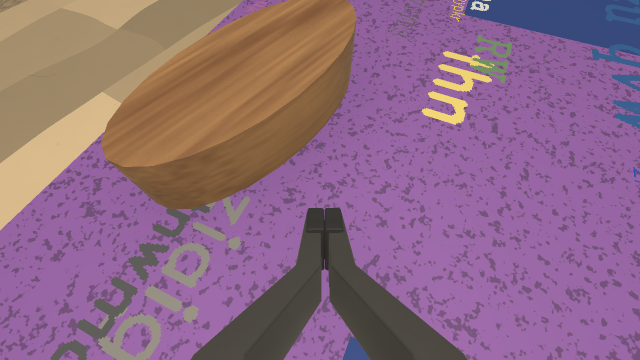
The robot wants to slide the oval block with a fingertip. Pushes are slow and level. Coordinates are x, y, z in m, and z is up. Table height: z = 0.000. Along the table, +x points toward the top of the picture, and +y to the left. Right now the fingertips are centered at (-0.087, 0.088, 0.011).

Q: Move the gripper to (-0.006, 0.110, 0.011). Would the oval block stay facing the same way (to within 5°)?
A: No

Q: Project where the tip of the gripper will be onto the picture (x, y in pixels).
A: (280, 79)

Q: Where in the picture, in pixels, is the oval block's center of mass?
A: (256, 93)

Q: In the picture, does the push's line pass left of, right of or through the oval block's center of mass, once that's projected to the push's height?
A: Right of it
